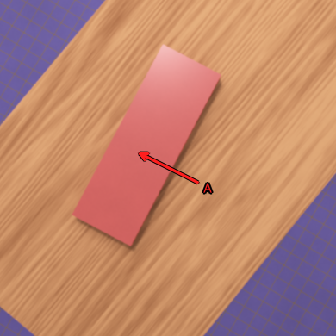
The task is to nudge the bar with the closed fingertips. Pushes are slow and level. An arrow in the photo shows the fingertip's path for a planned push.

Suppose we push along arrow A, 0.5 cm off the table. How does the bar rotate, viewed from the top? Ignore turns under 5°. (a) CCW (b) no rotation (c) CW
c
